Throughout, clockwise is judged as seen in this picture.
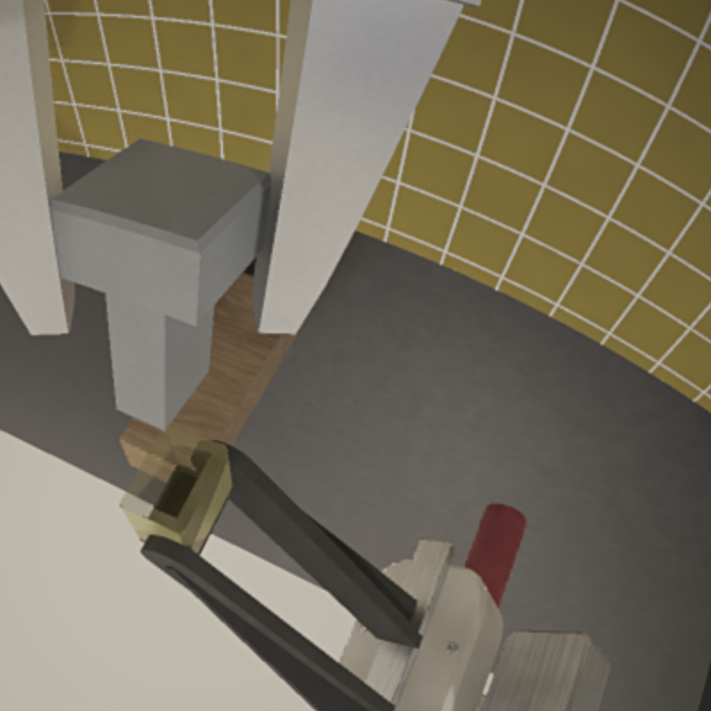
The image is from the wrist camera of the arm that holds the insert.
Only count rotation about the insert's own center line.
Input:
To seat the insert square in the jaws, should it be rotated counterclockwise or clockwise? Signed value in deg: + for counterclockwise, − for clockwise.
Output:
30
